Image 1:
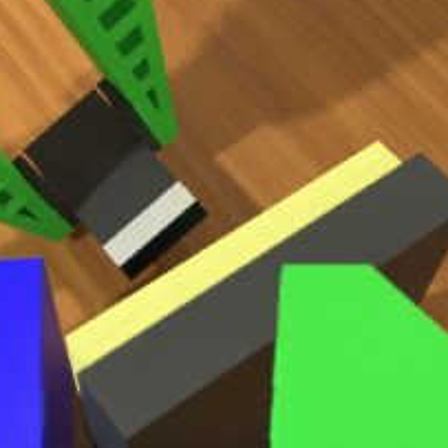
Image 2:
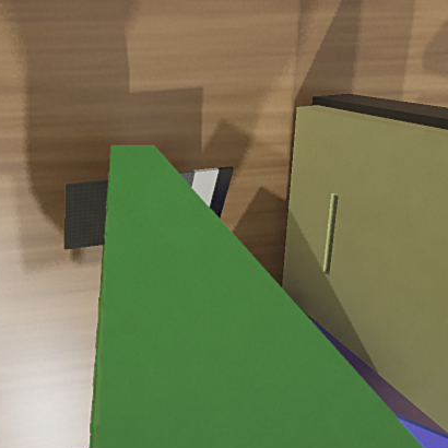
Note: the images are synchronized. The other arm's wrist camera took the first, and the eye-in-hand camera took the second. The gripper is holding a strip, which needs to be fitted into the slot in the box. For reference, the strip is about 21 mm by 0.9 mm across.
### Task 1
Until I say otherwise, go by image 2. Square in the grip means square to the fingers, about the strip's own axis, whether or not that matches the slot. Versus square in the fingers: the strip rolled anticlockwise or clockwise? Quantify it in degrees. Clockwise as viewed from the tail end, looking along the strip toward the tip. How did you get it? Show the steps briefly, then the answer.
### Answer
Across its tip, its midline runs from [215, 230] to [233, 167]
Square in the fingers, that would run from [215, 229] to [233, 167]
So it's rolled about 2° anticlockwise
Answer: 2° anticlockwise
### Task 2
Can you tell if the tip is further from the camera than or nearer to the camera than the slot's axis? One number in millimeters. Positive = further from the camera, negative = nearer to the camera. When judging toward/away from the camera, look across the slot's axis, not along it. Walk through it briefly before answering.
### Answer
Image 2: tip at [224, 200], slot at [330, 235]
Image 1: tip at [169, 247], slot at [209, 353]
Let g be the gap along the axis, d the offset away from image 2's camera, and s the offset downward in image 2
s ≈ -12.0 mm
In image 2 it looks 21.0 mm out along the axis: 0.79 g + 0.61 d + 0.03 s = 21.0
In image 1 it looks 21.9 mm out along the axis: 0.95 g - 0.23 d + 0.23 s = 21.9
Solving: g = 26.2 mm, d = 1.1 mm
Answer: 1.1
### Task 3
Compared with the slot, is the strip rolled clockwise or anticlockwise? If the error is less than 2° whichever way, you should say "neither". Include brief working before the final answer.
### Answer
Across its tip, its midline runs from [215, 230] to [233, 167]
Matched to the slot, that would run from [222, 237] to [225, 161]
So it's rolled about 20° clockwise
Answer: clockwise
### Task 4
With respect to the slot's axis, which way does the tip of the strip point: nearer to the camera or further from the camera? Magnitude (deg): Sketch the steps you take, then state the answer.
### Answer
If it were straight, the strip would be seen about 62° from end-on
It's seen about 62° from end-on
Its tail end leans 62 - 62 = 0°
Answer: 0°
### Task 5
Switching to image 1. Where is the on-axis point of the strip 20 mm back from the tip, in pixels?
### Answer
[113, 183]
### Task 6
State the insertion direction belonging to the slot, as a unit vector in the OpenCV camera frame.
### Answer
[0.60, 0.72, -0.35]
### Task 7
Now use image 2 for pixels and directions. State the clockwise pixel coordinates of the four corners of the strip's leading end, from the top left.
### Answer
[232, 166], [234, 168], [216, 231], [215, 229]
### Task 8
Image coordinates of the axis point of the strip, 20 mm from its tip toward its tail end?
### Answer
[149, 208]
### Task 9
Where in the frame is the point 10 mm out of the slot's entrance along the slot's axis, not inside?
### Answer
[294, 239]
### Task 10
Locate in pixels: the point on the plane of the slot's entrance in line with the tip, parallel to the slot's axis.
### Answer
[316, 189]
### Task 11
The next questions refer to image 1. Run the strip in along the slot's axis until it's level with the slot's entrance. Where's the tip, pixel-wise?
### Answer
[249, 339]
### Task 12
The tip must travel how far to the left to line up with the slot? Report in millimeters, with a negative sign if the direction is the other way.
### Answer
7.5
